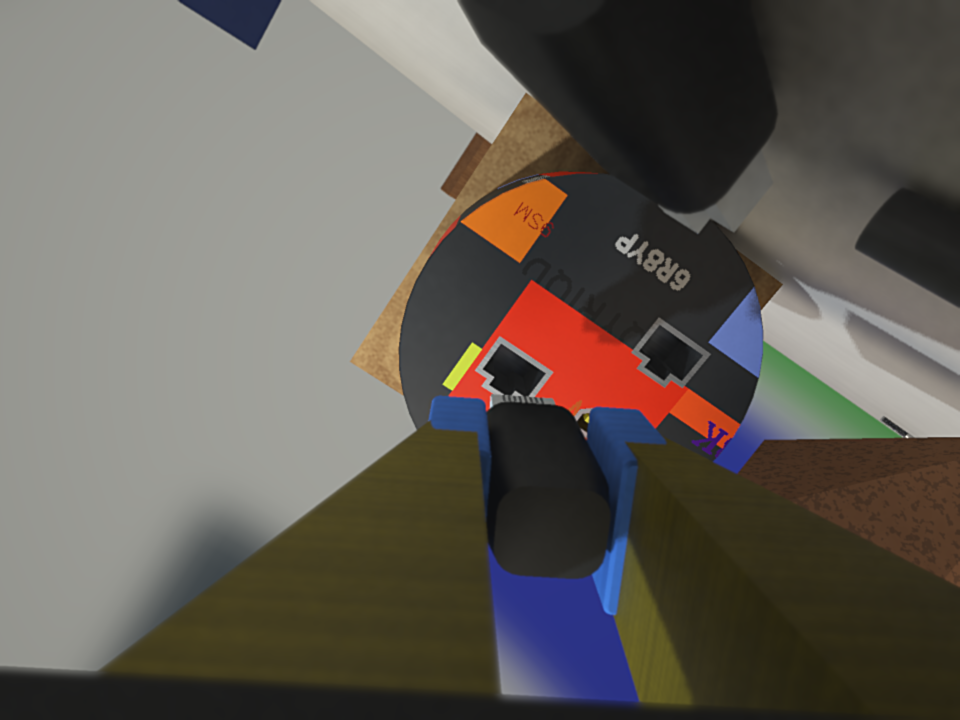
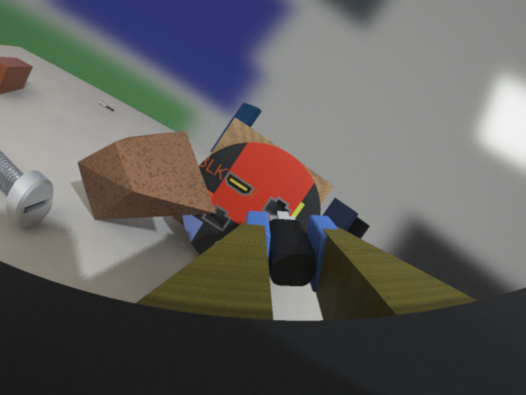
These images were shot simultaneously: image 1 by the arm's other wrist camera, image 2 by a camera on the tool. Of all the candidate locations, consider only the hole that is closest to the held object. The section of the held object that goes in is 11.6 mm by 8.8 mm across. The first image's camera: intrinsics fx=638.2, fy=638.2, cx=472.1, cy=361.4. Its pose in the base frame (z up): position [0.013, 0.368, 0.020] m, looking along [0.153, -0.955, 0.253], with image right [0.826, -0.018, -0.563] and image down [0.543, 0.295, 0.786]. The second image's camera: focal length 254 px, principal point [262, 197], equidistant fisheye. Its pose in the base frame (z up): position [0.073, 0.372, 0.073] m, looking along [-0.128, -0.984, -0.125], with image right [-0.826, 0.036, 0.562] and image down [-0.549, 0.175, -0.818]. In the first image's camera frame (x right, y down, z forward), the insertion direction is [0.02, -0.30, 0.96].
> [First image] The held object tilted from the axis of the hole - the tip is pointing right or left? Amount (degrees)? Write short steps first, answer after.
Tip at [520, 412]
30 mm back along its center line: [537, 478]
If it were straight, that would be at [531, 490]
The difference has a component of 7.6 px right
At about 7.05 px/mm, that's 7.6 / 7.05 = 1.1 mm
Its rear end leans asin(1.1 / 30) = 2° that way, so its tip points left
Answer: left, 2 degrees

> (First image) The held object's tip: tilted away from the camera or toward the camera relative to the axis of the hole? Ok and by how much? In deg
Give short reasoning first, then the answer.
Tip at [520, 412]
30 mm back along its center line: [537, 478]
If it were straight, that would be at [531, 490]
The difference has a component of 10.7 px toward the camera
At about 6.32 px/mm, that's 10.7 / 6.32 = 1.7 mm
Its rear end leans asin(1.7 / 30) = 3° that way, so its tip points away from the camera
Answer: away, 3 degrees

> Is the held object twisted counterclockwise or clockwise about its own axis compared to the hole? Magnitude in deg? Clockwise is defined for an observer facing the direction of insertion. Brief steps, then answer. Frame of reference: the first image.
Across its tip, its midline runs from [489, 410] to [551, 414]
Matched to the hole, that would run from [494, 395] to [545, 429]
So it's rolled about 30° counterclockwise
Answer: counterclockwise, 30 degrees

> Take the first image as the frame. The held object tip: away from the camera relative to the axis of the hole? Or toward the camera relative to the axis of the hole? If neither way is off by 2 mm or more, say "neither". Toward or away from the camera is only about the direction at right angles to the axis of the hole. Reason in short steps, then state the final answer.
The first image: tip at [520, 412], hole at [514, 371]
The second image: tip at [281, 222], hole at [276, 210]
Let g be the gap along the axis, d the offset away from the first image's camera, and s the offset to the right in the first image
s ≈ 0.0 mm
In the first image it looks 7.8 mm out along the axis: 0.31 g + 0.95 d = 7.8
In the second image it looks 6.1 mm out along the axis: 0.24 g - 0.95 d - 0.21 s = 6.1
Solving: g = 25.3 mm, d = 0.0 mm
Answer: neither
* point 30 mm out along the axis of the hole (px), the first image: [521, 422]
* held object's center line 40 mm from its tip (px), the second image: [290, 262]
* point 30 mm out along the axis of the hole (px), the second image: [282, 225]
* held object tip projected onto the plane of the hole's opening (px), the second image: [276, 210]
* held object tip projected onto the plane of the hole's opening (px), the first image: [514, 371]
